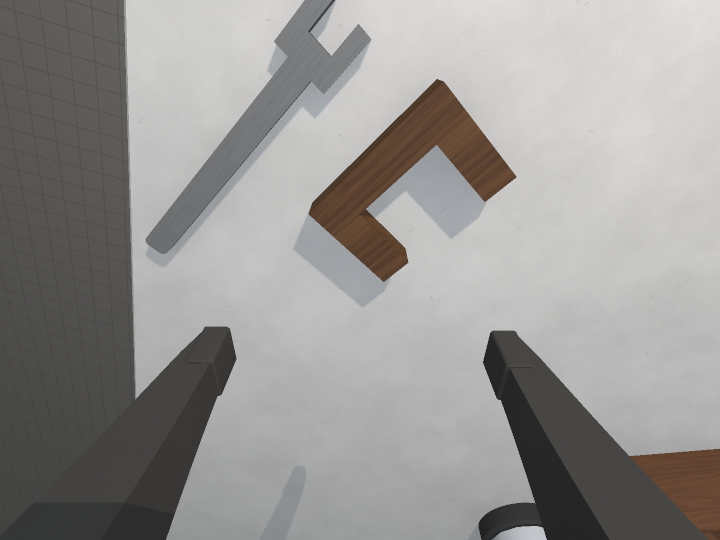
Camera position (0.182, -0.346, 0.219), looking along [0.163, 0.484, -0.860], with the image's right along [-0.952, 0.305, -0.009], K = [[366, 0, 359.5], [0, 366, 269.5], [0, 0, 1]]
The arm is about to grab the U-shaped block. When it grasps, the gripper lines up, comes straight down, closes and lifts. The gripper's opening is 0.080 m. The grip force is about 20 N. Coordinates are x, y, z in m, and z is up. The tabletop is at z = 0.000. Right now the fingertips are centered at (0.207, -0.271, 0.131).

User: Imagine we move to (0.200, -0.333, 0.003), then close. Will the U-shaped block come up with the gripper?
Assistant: No

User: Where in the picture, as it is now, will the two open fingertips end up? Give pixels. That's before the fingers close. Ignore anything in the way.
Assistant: (265, 91) and (415, 93)

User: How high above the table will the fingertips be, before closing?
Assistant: 0.003 m
